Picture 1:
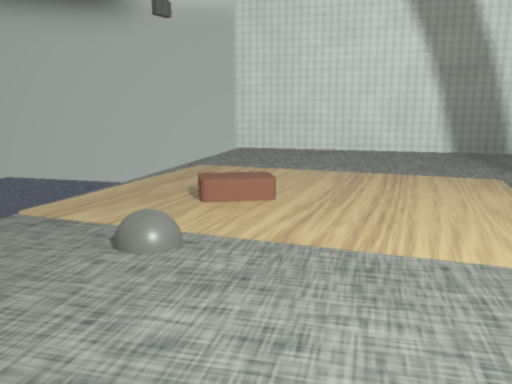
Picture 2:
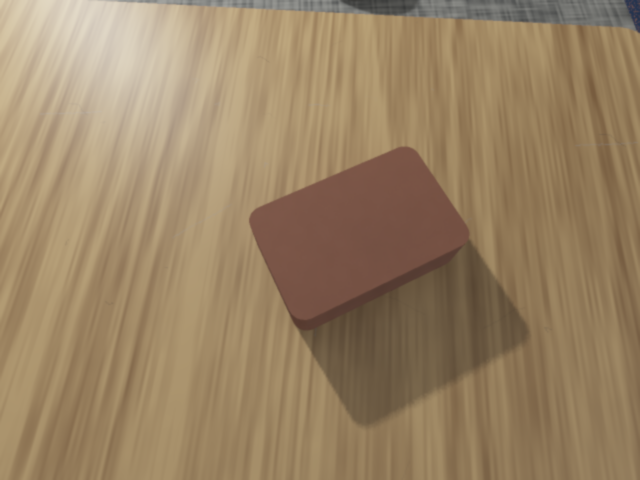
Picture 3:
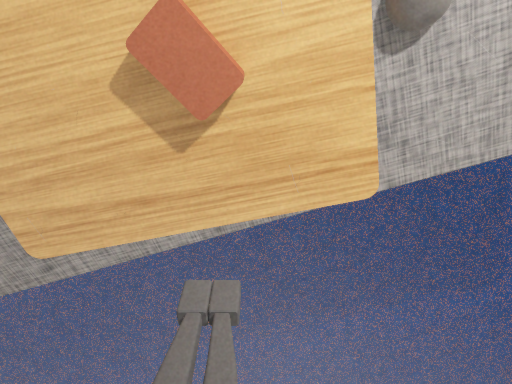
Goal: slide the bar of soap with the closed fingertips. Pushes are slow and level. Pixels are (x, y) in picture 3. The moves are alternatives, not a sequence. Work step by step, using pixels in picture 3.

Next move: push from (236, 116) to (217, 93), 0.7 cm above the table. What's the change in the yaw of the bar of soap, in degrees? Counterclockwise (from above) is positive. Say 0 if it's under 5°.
Center of mass: (189, 60)
The line of the push goes through the center of mass.
That leaves almost no lever to turn it.
Answer: 0

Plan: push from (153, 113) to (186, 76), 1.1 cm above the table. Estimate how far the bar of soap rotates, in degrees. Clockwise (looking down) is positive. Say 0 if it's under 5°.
Center of mass: (189, 60)
Looking along the push, its line passes 0.6 cm right of the center of mass.
Pushing on the right turns it counterclockwise.
Answer: -20
